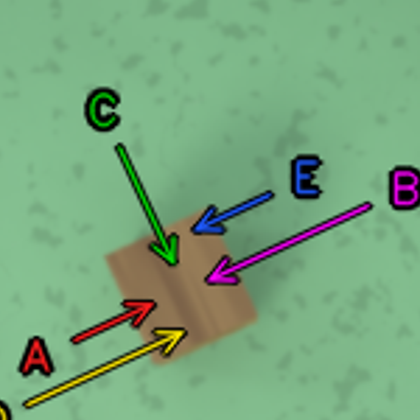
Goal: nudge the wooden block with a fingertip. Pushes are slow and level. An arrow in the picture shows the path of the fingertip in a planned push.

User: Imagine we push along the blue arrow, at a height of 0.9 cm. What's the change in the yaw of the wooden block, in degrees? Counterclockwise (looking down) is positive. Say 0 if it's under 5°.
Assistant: 38
